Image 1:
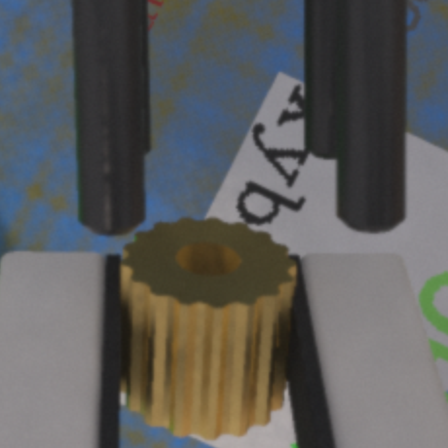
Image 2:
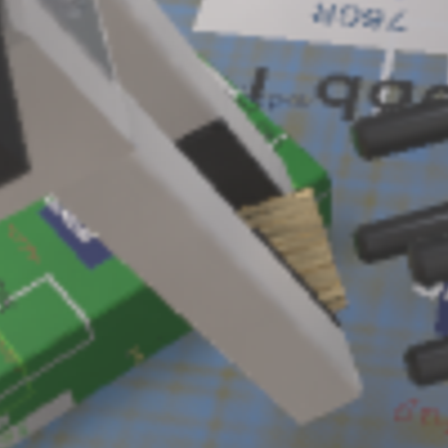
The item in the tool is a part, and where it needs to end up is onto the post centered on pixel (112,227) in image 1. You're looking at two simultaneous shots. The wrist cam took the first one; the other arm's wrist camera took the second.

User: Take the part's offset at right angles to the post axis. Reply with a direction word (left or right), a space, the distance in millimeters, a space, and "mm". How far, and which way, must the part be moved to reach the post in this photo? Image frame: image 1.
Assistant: left 9.6 mm
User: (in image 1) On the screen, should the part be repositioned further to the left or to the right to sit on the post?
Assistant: It should be repositioned further to the left.
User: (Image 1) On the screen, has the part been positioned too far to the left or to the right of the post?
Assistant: It has been positioned too far to the right.
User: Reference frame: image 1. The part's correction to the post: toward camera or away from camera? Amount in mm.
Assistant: Toward camera, 10.4 mm.
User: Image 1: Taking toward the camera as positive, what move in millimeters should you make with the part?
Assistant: 10.4 mm
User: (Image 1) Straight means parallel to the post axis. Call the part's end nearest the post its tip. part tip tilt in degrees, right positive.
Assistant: 3
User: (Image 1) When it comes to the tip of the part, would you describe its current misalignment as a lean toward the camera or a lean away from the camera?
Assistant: Toward
